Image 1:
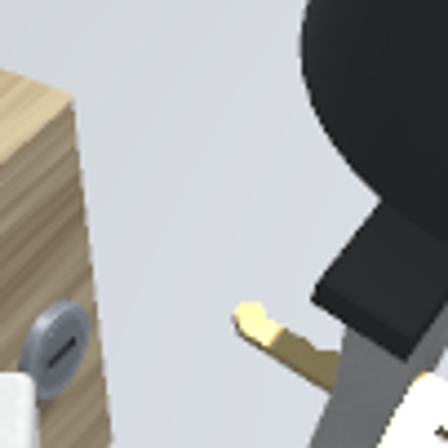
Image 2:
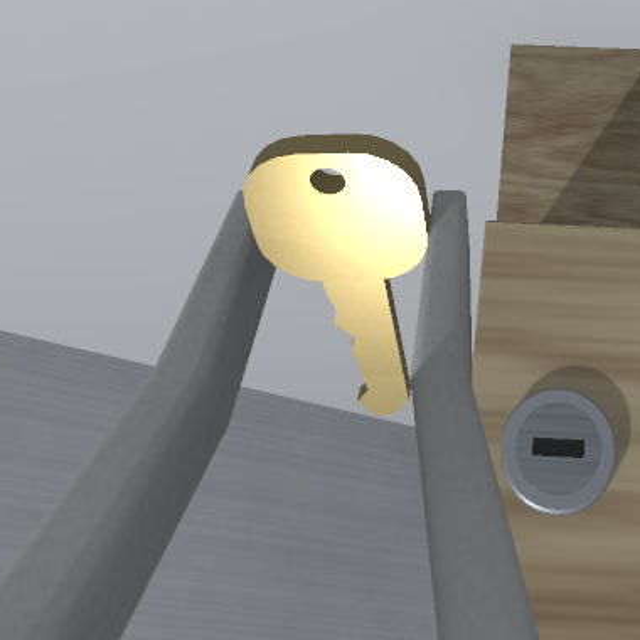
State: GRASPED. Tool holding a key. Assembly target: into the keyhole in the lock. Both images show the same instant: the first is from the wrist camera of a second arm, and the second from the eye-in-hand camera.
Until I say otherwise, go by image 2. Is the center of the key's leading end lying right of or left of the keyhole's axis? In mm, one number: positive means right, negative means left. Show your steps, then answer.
Tip at [385, 407], keyhole at [558, 447]
Gap along the axis ≈ 22.2 mm
Pushed straight in, it lands at [403, 444]
Its miss has a component of 154.5 px left
Scale that way ≈ 6.26 px/mm
Offset = 154.5 / 6.26 = 24.7 mm
Answer: -24.7

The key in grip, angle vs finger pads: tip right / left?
Right

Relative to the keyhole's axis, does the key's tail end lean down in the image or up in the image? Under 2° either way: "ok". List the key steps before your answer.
Tip at [385, 407]
30 mm back along its center line: [350, 257]
If it were straight, that would be at [349, 337]
The difference has a component of 86.2 px up in the image
At about 8.34 px/mm, that's 86.2 / 8.34 = 10.3 mm
Its tail end leans asin(10.3 / 30) = 20° that way, so its tip points down in the image
Answer: Up

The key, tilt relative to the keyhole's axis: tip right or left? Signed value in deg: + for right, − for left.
3

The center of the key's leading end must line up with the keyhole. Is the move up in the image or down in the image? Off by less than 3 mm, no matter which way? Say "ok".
ok

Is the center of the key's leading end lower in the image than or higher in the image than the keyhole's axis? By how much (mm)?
0.5 mm higher
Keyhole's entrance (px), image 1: [60, 353]
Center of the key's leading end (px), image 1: [236, 310]
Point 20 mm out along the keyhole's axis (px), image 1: [151, 394]
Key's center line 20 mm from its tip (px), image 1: [328, 369]
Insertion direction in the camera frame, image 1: [-0.85, -0.29, 0.44]
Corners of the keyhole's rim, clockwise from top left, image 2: [532, 437], [584, 439], [583, 458], [532, 455]
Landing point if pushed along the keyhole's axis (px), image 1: [137, 269]
